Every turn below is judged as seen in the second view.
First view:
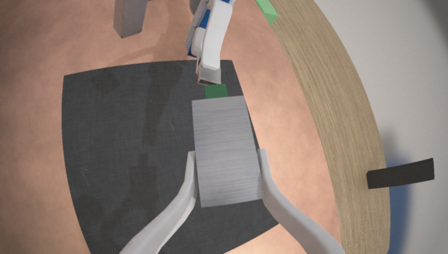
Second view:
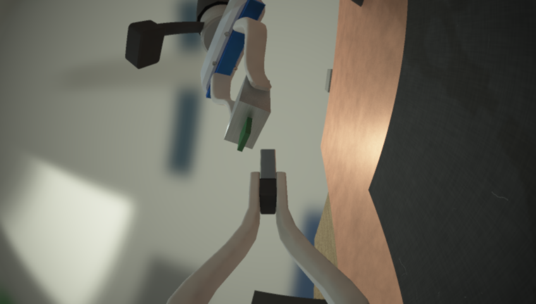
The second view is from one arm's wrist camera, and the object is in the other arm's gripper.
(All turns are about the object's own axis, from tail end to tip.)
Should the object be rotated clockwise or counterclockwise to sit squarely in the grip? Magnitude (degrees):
3° clockwise
